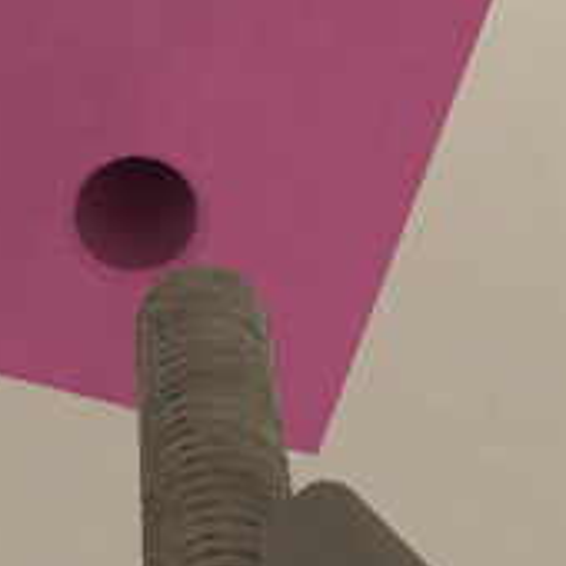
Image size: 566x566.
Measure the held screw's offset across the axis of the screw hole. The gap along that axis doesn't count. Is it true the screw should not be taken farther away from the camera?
No
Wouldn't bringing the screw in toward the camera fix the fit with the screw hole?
No
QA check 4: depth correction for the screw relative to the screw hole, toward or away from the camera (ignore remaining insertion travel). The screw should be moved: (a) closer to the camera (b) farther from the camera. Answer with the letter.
b
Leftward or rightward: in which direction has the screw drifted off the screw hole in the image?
Rightward
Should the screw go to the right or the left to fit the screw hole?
It should go to the left.
